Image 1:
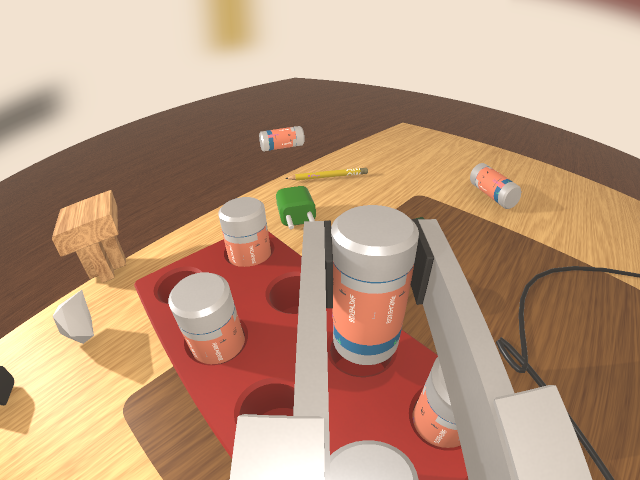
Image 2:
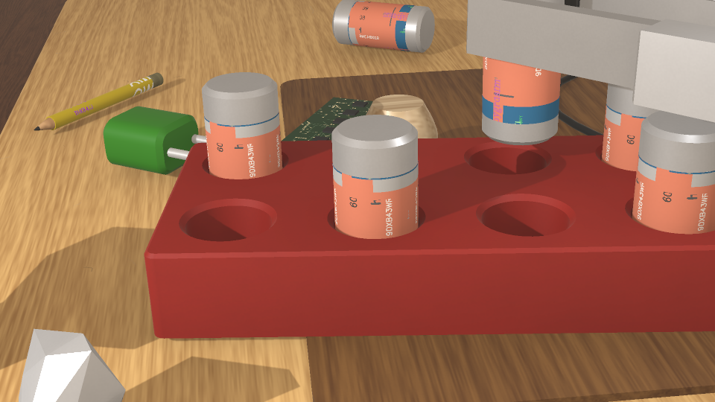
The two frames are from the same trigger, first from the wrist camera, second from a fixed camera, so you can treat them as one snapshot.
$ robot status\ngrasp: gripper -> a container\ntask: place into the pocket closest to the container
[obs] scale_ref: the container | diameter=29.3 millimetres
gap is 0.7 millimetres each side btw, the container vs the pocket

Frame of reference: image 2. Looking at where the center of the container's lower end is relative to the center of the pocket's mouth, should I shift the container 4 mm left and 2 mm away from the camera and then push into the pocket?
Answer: Yes. It's already straight, so go ahead.
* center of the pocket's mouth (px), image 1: (362, 346)
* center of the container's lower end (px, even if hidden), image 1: (365, 340)
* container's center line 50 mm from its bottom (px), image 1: (373, 252)
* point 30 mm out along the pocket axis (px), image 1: (366, 305)
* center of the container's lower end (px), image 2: (519, 133)
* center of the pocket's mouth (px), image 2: (507, 157)
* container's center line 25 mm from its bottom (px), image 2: (521, 72)
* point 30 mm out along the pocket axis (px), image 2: (510, 85)
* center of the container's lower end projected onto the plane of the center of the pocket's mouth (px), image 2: (518, 159)
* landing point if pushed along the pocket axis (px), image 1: (364, 354)
